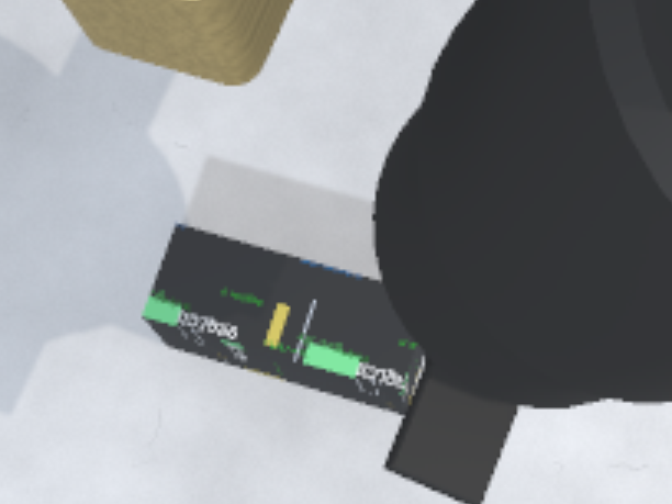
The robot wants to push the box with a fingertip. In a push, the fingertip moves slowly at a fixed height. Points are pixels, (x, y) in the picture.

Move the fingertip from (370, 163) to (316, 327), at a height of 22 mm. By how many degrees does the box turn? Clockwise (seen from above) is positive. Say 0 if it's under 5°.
39
